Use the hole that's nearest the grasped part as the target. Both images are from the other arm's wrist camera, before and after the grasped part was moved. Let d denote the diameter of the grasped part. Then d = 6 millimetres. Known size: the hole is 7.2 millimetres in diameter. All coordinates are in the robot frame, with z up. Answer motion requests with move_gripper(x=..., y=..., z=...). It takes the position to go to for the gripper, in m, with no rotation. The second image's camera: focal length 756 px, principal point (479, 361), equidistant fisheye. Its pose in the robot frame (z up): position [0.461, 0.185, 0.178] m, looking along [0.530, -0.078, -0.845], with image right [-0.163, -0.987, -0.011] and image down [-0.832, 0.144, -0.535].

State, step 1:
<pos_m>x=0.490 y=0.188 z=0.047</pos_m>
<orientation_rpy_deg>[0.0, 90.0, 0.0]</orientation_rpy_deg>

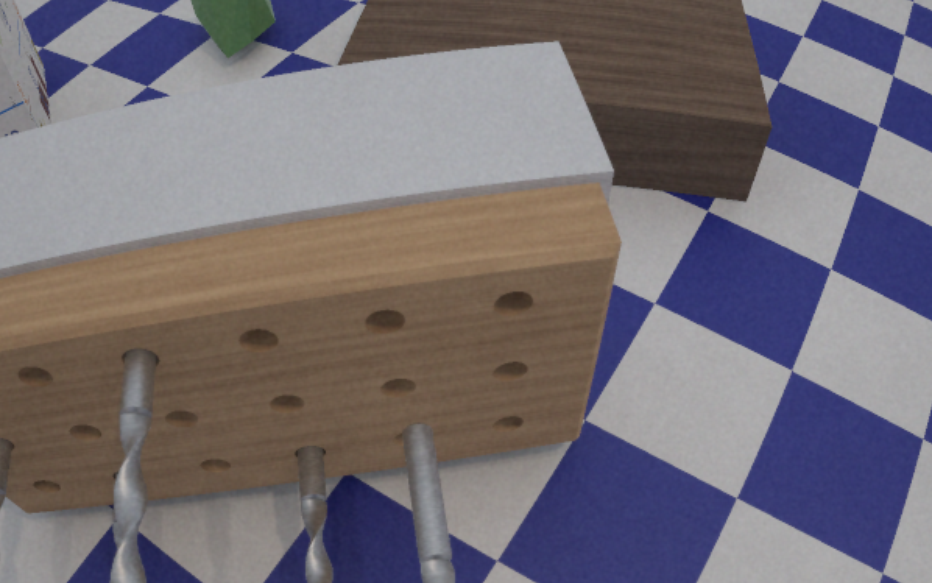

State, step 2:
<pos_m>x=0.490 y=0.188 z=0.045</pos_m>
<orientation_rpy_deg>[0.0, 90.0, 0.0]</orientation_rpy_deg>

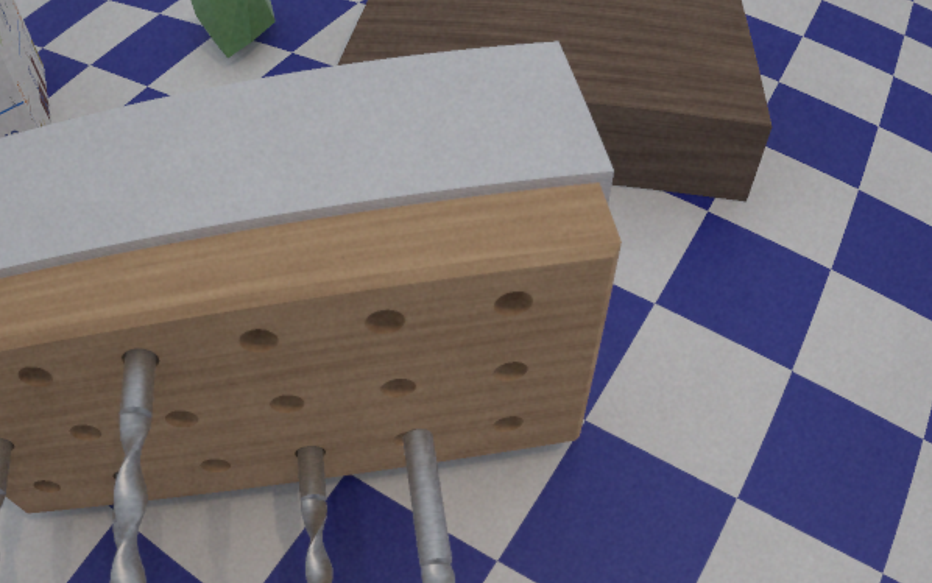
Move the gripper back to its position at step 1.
move_gripper(x=0.490, y=0.188, z=0.047)
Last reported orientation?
[0.0, 90.0, 0.0]
